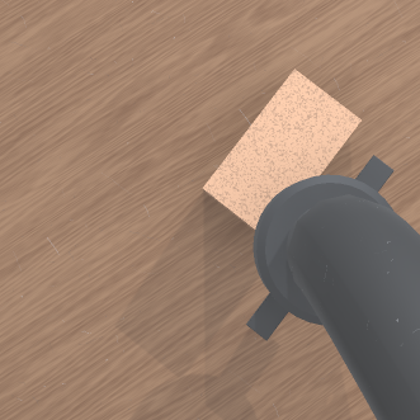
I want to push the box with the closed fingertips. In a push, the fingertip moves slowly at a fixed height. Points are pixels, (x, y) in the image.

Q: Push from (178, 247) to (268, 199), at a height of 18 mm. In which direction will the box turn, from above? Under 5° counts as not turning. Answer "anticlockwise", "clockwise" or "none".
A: anticlockwise
